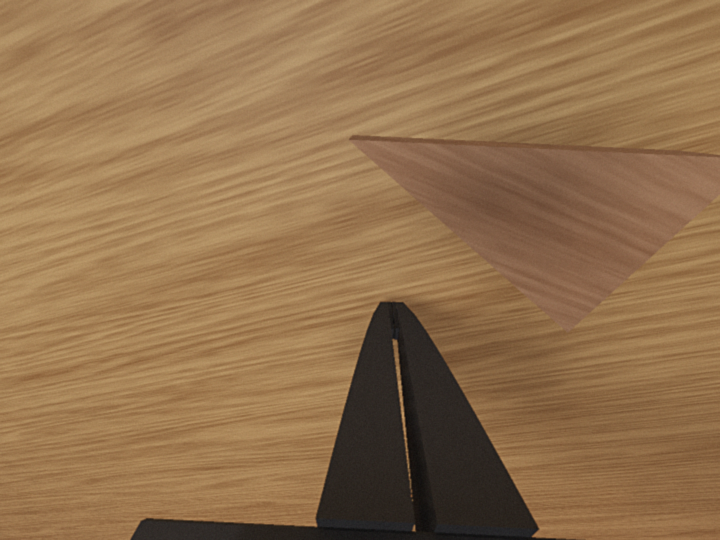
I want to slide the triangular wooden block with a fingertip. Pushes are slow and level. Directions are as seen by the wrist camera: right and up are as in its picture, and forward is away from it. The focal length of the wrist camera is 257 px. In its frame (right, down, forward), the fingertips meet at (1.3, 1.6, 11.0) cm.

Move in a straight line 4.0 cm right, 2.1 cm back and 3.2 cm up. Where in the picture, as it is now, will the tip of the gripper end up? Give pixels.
(513, 222)

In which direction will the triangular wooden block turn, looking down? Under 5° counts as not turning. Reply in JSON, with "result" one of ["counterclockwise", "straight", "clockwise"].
{"result": "straight"}
